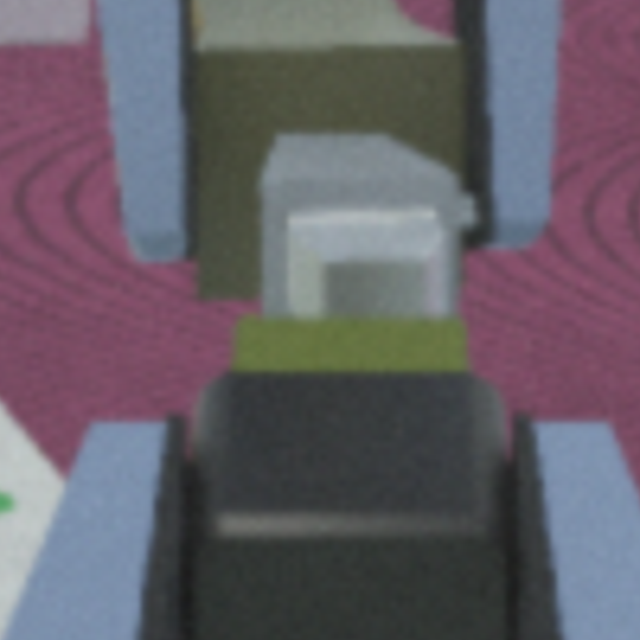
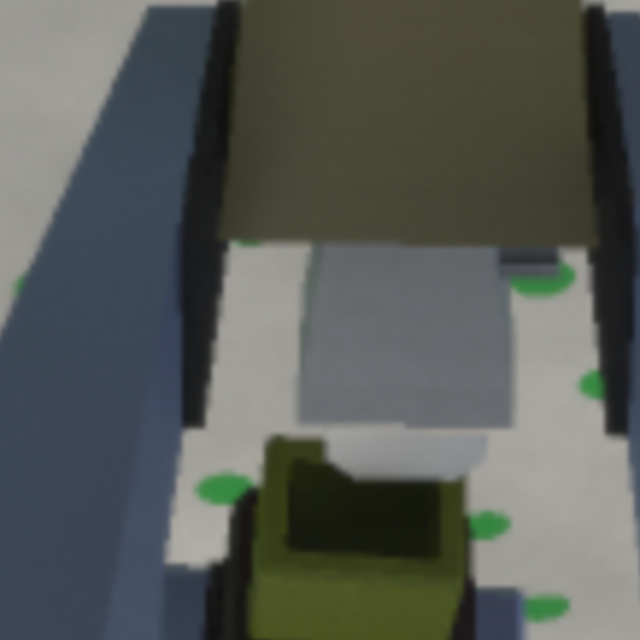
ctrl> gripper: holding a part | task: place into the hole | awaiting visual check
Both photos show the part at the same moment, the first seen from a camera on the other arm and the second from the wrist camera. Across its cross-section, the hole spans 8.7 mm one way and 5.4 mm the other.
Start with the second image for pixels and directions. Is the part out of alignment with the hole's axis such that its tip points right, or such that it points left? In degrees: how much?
7° right
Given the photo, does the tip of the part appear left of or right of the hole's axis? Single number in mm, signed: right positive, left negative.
1
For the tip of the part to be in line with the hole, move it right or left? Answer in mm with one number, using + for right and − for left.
-1
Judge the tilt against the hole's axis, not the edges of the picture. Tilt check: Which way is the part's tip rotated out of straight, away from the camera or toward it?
The tip is rotated 8° toward the camera.
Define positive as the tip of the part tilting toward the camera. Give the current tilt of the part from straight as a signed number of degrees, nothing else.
8
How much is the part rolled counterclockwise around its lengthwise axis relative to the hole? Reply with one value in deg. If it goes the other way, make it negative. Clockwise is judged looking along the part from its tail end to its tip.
0
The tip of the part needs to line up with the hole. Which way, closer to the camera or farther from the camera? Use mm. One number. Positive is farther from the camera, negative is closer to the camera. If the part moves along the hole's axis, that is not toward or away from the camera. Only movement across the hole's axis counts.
1
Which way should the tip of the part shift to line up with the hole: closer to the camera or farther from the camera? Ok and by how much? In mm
1 mm farther
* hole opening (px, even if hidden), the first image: (350,386)
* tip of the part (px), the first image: (374,290)
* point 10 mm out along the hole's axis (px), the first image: (350,303)
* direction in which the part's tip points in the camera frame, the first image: [0.10, 0.18, -0.98]
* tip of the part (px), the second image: (404,452)
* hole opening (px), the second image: (364,507)
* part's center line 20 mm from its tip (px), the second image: (408,205)
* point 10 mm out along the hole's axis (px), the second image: (382,424)
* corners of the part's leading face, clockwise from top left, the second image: (353,424), (456,426), (456,480), (352,478)
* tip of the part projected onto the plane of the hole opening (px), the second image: (387,528)
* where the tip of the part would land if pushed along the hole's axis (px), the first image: (376,366)
